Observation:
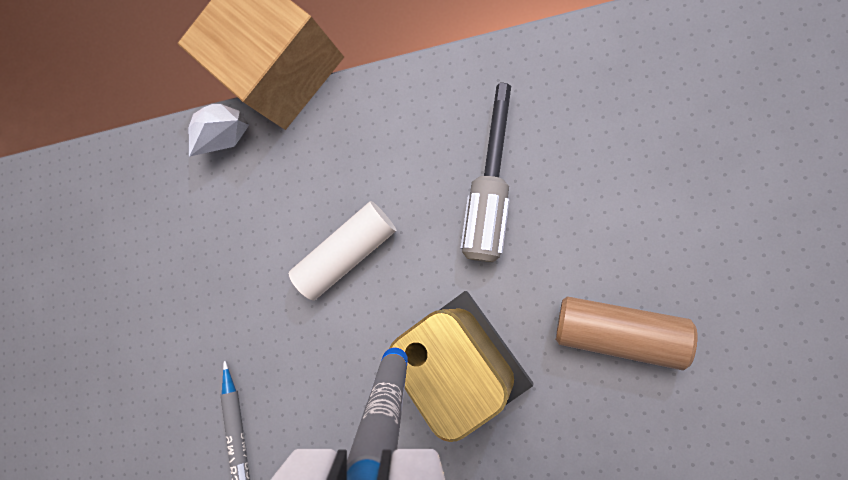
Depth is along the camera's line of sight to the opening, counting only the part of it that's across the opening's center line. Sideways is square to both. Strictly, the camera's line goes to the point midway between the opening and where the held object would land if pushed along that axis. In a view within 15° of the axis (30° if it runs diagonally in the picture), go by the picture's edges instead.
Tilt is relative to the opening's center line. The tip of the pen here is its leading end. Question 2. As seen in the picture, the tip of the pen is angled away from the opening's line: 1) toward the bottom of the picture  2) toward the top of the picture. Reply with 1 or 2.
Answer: 2
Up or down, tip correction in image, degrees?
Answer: Down 11.5°
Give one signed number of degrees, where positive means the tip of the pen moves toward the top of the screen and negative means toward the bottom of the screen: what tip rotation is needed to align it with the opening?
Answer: -11.5
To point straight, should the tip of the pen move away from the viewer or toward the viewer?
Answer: toward
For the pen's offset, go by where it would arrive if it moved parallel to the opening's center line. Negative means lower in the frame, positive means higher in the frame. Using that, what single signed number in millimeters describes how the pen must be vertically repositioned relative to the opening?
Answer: -1 mm
